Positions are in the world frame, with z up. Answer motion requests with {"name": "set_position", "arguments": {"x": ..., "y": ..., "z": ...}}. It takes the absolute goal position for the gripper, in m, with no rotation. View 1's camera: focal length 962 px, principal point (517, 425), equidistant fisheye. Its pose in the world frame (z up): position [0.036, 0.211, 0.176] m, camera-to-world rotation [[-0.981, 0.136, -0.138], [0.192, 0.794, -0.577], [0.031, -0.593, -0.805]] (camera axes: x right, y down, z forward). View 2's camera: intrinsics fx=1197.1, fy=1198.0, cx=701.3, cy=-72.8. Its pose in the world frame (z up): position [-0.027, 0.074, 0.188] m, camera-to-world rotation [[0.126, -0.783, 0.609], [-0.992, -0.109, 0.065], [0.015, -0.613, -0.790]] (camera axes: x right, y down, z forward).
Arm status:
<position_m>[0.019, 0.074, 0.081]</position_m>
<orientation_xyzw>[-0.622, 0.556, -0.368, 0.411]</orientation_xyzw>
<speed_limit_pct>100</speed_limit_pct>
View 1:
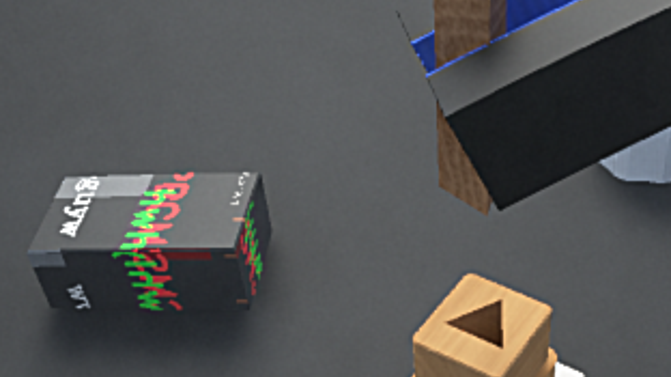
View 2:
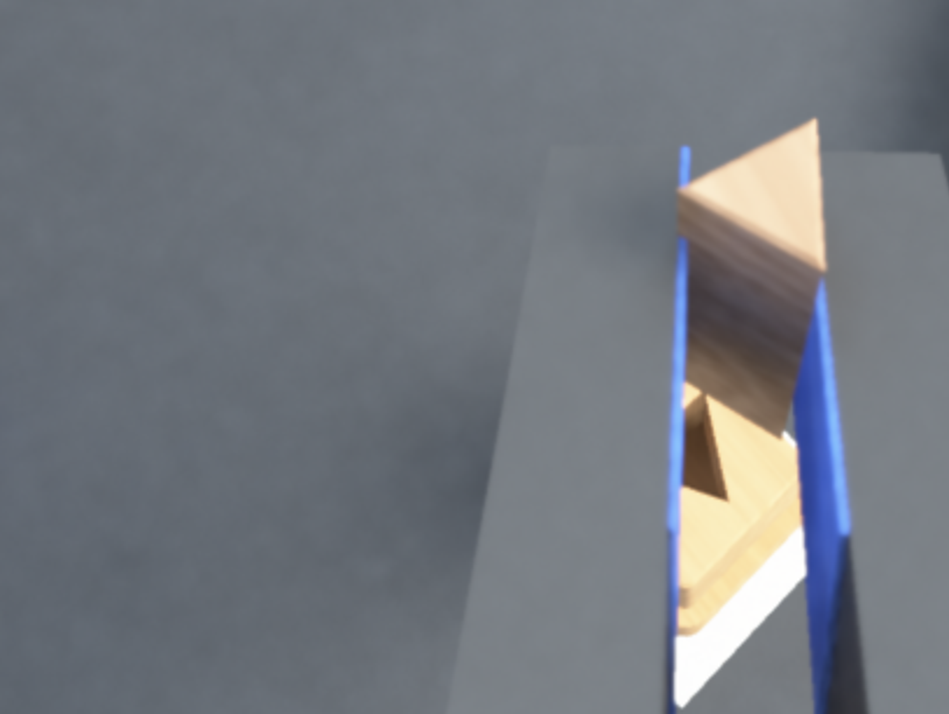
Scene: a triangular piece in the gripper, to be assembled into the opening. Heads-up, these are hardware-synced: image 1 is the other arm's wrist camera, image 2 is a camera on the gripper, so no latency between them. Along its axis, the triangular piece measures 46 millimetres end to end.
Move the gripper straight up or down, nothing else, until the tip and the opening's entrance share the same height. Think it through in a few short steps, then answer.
Now at [0.019, 0.074, 0.081]
Move by [0.000, 0.000, -0.030]
x: 0.019 + 0.000 = 0.019
y: 0.074 + 0.000 = 0.074
z: 0.081 - 0.030 = 0.051
So: {"name": "set_position", "arguments": {"x": 0.019, "y": 0.074, "z": 0.051}}
